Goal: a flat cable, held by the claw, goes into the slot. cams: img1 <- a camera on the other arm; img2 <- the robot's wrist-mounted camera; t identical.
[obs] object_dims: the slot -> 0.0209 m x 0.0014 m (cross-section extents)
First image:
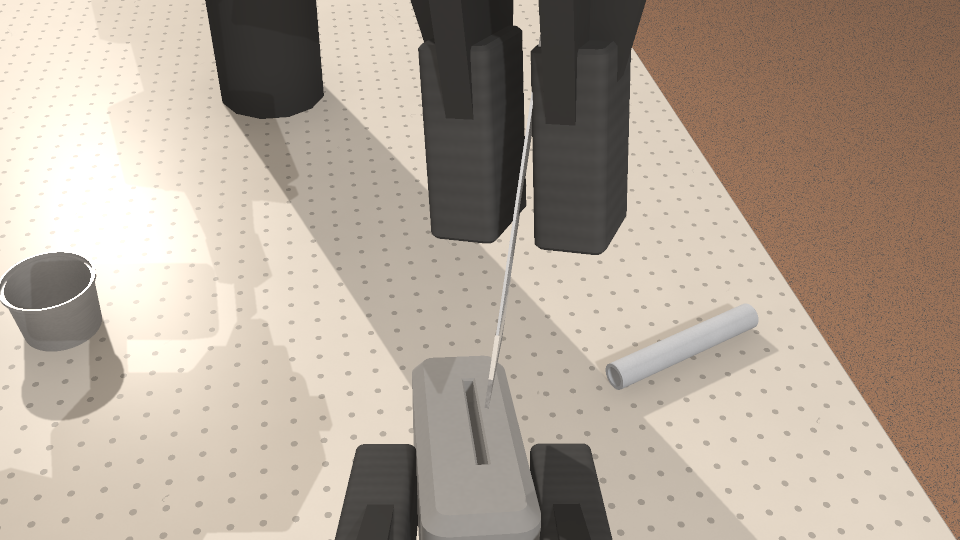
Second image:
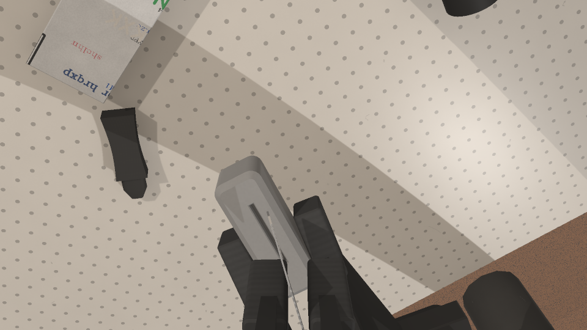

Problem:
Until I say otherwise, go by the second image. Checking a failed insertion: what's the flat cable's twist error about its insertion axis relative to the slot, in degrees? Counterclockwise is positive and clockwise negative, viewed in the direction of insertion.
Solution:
-12°

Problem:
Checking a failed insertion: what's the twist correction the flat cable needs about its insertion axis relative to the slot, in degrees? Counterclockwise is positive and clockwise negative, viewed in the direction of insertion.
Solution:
12°

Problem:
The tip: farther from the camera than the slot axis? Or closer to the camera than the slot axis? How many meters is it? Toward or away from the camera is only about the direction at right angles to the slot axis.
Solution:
closer, 0.0005 m

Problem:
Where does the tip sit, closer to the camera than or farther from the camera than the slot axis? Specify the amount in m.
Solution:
closer, 0.0005 m

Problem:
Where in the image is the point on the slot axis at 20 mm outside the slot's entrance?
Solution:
(269, 269)

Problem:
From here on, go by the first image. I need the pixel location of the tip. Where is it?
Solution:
(493, 371)

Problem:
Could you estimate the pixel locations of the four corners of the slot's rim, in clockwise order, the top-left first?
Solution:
(463, 379), (473, 379), (488, 462), (477, 463)

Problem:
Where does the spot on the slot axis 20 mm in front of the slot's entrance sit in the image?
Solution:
(476, 286)

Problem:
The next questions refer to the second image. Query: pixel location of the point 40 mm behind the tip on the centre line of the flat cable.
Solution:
(299, 318)

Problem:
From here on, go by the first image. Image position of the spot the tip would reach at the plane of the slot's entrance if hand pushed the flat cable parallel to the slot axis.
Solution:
(492, 419)

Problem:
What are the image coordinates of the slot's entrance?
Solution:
(475, 418)

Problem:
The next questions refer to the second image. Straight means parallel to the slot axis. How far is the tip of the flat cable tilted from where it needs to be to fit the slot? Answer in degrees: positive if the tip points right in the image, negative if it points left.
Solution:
-5°

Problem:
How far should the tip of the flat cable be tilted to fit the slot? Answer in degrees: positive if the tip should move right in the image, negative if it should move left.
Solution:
+5°

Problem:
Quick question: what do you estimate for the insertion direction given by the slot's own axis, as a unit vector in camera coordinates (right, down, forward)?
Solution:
[-0.04, -0.31, 0.95]

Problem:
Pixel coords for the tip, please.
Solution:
(277, 244)

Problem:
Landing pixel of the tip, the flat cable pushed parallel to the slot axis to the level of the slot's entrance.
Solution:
(277, 232)

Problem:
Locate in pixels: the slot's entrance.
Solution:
(268, 234)

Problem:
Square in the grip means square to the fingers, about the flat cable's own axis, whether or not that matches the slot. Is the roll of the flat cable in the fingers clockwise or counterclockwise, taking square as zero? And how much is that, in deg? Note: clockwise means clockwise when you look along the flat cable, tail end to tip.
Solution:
counterclockwise, 15 degrees

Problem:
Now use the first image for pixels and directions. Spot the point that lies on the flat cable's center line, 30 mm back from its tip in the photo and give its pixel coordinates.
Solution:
(525, 154)

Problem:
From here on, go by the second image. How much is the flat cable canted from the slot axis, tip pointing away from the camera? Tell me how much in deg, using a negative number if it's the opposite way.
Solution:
5

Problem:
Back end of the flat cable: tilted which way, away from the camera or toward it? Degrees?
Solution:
Toward the camera, 5°
